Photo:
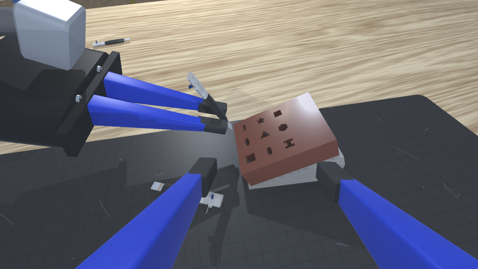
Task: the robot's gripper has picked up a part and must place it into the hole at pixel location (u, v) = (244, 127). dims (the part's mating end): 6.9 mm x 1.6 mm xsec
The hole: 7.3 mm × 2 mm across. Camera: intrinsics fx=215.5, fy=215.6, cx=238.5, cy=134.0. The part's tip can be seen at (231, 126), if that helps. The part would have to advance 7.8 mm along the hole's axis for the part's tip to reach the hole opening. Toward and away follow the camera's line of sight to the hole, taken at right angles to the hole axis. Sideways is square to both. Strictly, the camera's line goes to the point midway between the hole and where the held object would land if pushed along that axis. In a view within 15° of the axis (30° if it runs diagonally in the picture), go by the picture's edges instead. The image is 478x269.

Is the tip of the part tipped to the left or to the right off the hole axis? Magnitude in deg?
3 degrees right
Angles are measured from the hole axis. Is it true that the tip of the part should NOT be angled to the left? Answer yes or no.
no
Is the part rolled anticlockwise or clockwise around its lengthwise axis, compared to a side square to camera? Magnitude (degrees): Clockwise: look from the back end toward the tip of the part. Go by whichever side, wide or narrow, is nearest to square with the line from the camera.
Can't tell exactly from this view: somewhere between 40 degrees clockwise and 4 degrees anticlockwise. A closer look or another angle would help.
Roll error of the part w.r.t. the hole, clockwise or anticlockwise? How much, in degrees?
Unclear from this view: somewhere between 33 degrees clockwise and 12 degrees anticlockwise. I'd look again from closer, or from another side.
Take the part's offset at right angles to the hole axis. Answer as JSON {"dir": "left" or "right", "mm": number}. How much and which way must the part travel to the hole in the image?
{"dir": "right", "mm": 9}
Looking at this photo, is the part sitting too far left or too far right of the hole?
It's sitting too far left.
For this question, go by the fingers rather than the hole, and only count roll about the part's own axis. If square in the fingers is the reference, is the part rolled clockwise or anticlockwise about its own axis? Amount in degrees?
Hard to tell from this view: probably between 3 degrees clockwise and 41 degrees anticlockwise. I'd look again from closer, or from another side.
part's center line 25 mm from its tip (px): (215, 108)
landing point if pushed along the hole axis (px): (234, 132)
